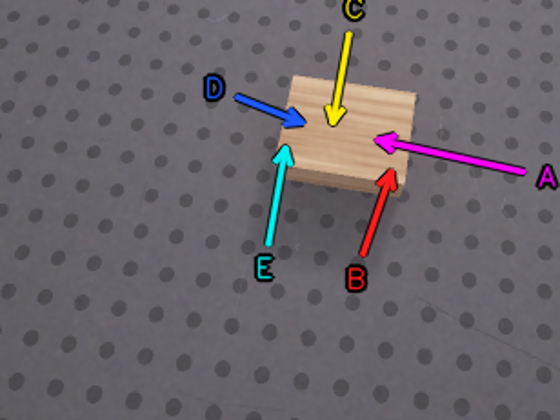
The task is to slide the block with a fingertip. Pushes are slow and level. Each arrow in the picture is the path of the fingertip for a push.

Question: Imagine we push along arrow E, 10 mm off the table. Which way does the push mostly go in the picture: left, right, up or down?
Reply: up

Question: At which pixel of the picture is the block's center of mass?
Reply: (346, 136)

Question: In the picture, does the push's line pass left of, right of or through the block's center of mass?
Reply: Left of it

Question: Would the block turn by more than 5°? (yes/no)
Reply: yes
